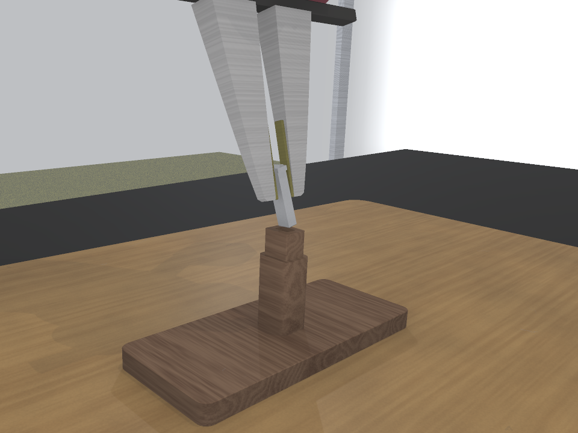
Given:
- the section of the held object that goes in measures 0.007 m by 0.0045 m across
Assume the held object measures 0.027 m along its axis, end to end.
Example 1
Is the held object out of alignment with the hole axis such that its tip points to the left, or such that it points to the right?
right
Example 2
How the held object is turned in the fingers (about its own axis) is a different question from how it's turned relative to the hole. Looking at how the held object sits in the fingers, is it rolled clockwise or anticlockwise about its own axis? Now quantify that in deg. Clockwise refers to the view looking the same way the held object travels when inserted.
Unclear from this view: probably between 18° clockwise and 12° anticlockwise. I'd look again from closer, or from another side.
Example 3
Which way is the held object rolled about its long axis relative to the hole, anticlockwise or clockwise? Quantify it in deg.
Unclear from this view: somewhere between 13° clockwise and 17° anticlockwise. A closer look or another angle would help.
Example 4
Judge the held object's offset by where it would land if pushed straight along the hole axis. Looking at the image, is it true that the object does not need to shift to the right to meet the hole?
Yes
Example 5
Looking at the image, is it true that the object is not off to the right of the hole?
No
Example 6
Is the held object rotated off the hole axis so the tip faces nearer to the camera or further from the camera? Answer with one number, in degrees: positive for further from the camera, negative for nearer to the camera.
5
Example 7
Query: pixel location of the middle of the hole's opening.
(285, 229)
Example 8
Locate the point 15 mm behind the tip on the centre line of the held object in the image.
(280, 192)
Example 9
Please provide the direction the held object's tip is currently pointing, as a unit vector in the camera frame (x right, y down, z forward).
[0.19, 0.93, 0.31]
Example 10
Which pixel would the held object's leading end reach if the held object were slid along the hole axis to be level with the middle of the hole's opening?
(287, 228)
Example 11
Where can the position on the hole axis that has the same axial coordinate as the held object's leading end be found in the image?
(285, 225)
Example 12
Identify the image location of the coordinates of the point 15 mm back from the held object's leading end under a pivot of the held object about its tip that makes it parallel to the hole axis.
(289, 191)
